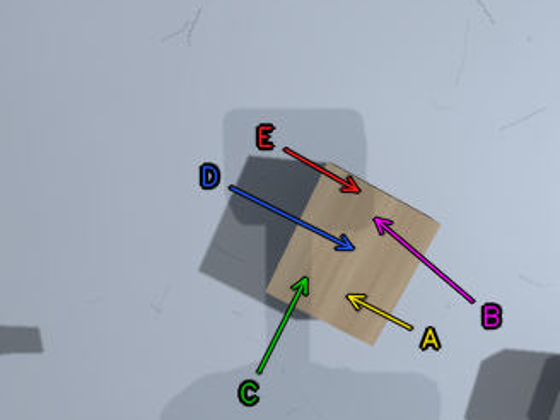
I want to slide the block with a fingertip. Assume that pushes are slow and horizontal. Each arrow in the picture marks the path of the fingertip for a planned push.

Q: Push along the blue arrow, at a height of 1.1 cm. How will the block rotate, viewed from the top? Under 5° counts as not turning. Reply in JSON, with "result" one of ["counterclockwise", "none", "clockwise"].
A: {"result": "none"}
